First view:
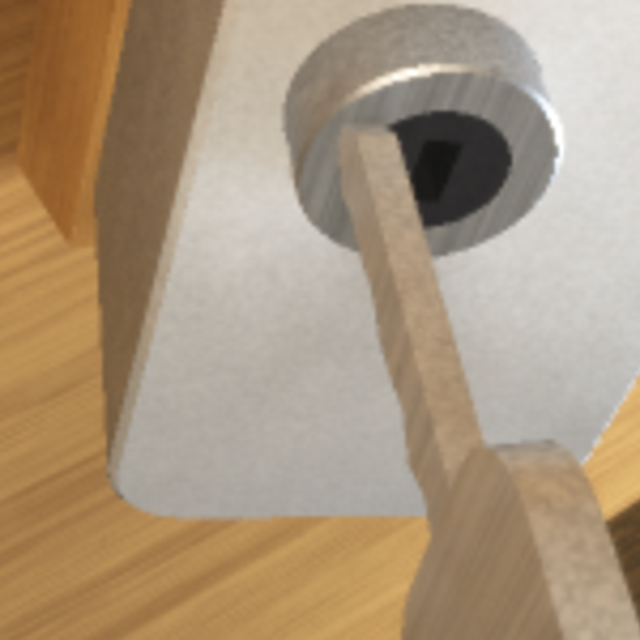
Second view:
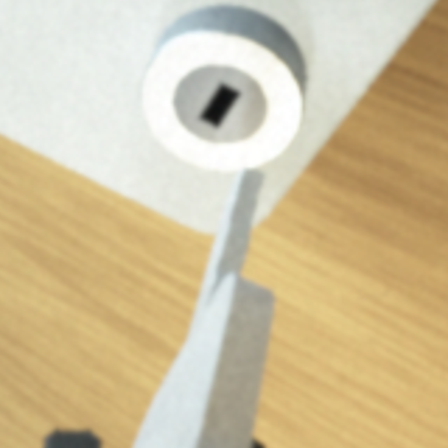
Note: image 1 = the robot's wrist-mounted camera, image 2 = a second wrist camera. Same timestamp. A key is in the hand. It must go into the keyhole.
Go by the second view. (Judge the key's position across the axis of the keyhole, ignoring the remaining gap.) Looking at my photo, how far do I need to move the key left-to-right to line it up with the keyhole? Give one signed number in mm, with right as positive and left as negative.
-5.4 mm

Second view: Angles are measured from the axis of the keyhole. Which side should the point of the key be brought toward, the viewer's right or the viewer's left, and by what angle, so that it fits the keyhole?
The viewer's left, 2°

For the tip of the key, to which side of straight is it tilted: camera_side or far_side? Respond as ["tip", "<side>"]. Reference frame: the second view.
["tip", "far_side"]

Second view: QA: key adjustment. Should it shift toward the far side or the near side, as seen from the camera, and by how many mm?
Near side, 7.2 mm
